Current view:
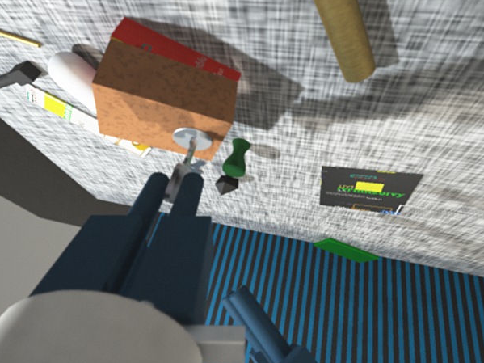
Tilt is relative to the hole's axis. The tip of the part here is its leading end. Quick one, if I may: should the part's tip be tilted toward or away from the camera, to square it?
Away

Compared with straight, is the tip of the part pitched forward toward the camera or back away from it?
The tip is pitched forward toward the camera.

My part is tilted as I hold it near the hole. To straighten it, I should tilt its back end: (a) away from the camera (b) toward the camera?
b

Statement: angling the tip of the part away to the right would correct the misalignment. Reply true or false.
false

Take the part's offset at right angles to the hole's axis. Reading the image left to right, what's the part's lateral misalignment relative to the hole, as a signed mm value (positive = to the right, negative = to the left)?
+2.0 mm

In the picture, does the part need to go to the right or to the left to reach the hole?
It needs to go to the left.

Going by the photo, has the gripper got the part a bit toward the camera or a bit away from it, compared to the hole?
A bit toward the camera, 9.6 mm.
